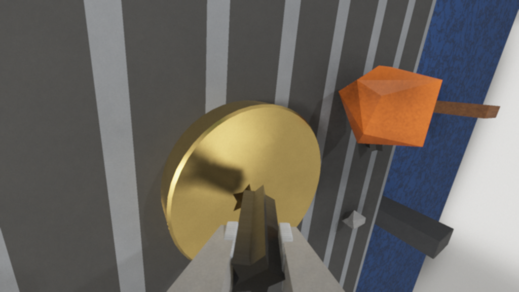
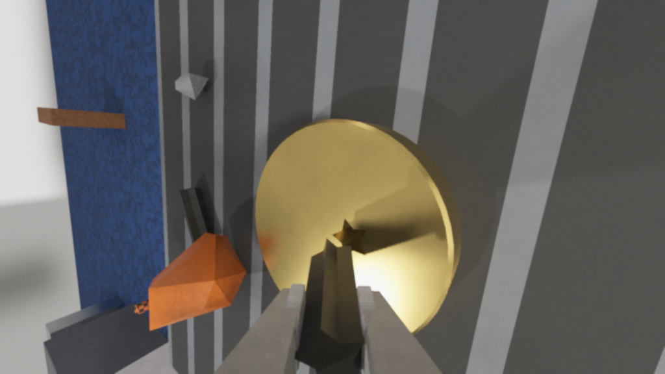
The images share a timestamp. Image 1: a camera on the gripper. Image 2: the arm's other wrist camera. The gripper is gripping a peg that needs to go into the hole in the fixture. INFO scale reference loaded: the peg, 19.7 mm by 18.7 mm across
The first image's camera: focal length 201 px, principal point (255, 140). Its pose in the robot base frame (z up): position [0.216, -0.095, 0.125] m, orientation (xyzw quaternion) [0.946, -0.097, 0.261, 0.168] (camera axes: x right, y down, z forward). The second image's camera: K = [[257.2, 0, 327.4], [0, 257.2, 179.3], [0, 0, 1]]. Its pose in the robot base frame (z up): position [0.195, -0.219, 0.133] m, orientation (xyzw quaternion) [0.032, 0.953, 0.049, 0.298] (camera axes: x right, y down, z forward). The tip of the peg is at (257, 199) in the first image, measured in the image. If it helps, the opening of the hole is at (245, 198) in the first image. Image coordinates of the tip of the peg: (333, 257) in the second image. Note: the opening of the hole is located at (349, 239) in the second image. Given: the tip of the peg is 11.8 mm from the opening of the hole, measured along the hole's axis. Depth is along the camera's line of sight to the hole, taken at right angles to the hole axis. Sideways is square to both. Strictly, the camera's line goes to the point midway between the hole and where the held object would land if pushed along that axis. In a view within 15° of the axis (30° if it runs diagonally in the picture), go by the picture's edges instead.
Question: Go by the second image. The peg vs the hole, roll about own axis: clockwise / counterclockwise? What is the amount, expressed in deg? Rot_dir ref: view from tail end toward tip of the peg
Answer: Clockwise, 2°
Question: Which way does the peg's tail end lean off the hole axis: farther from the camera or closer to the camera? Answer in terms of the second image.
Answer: Closer
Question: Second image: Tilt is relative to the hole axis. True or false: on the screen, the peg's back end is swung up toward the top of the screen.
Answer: False
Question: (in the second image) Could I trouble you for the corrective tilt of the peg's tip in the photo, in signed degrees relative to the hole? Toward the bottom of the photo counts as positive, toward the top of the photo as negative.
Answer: +24°
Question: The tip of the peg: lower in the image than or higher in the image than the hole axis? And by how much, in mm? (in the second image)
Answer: Lower, 2.9 mm
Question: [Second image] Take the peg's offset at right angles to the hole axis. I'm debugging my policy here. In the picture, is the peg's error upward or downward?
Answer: Downward
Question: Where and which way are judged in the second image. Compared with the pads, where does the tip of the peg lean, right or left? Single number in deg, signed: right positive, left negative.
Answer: 0
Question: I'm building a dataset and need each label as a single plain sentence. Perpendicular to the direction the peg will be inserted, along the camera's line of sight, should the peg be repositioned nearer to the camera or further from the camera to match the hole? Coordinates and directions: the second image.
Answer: It should be repositioned nearer to the camera.
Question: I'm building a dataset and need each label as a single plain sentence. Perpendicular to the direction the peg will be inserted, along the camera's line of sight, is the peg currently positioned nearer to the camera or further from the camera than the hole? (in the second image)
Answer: It is positioned further from the camera.
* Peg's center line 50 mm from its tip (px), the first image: (255, 269)
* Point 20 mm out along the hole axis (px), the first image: (261, 216)
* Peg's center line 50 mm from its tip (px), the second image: (332, 348)
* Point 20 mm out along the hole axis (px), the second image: (327, 252)
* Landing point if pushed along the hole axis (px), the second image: (345, 248)
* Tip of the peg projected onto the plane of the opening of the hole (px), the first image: (248, 190)
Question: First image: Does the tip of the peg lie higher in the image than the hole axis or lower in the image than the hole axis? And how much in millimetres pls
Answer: Higher, 5.3 mm
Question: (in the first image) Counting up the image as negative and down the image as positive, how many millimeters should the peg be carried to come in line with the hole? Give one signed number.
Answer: +5.3 mm
